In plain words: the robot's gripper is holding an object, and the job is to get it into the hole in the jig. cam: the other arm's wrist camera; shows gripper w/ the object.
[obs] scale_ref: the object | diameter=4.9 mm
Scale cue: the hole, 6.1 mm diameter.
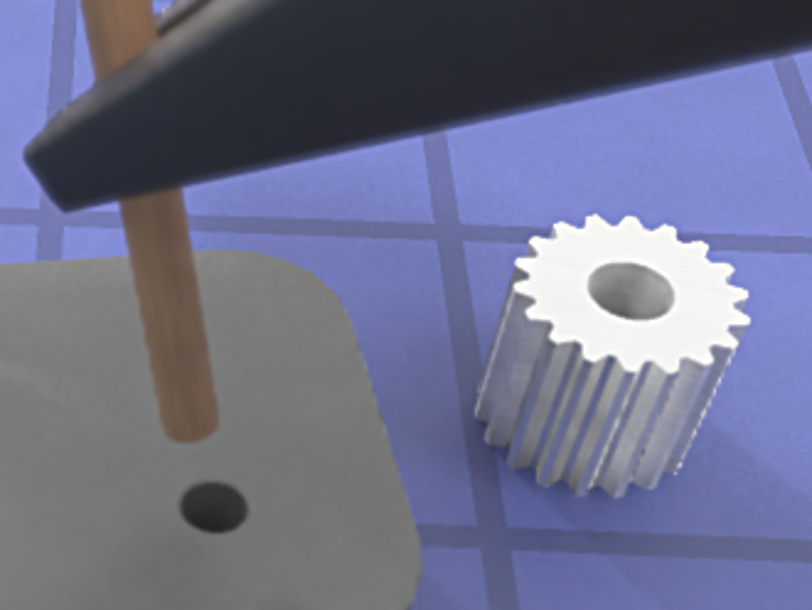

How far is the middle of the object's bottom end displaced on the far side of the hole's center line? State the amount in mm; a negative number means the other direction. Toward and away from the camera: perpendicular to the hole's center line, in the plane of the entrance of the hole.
+1.1
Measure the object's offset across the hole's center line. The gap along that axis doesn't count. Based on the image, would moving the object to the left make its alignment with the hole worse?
Yes
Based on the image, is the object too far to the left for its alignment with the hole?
Yes
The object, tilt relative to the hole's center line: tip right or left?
right
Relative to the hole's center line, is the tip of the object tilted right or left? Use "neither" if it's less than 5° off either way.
right
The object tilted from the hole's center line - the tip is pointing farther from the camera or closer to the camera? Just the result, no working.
closer
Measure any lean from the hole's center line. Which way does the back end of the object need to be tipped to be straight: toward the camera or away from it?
The back end needs to be tipped toward the camera.
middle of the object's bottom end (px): x=191, y=424
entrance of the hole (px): x=214, y=505
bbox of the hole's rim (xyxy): [180, 480, 248, 531]
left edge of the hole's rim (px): x=180, y=501
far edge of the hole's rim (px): x=217, y=480
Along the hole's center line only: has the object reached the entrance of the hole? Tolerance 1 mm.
no
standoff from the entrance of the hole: 8.9 mm
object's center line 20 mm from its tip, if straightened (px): x=212, y=239
